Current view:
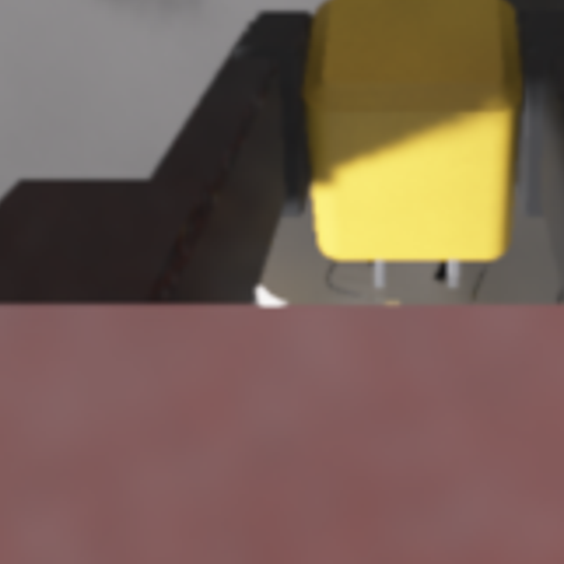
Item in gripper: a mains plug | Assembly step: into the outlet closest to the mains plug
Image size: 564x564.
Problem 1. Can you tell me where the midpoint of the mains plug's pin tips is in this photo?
[416, 273]
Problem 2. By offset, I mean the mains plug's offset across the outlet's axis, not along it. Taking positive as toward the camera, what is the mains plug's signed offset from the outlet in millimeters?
+5.7 mm
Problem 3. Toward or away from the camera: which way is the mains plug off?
Toward the camera
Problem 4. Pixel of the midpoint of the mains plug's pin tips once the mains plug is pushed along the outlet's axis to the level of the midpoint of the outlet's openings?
[417, 282]
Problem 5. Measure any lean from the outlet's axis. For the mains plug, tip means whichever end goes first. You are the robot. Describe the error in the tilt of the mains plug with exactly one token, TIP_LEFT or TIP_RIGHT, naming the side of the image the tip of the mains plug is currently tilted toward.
TIP_LEFT
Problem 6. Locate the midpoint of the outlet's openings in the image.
[412, 257]
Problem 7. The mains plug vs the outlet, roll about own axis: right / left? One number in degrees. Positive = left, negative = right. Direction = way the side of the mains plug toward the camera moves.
-19
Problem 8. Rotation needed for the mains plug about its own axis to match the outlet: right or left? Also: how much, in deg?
19° left
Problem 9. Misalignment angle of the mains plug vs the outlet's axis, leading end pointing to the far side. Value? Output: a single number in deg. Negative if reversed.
1
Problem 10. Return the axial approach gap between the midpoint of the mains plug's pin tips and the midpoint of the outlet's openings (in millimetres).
2.7
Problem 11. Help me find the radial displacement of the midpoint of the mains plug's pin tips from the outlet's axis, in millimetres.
5.7
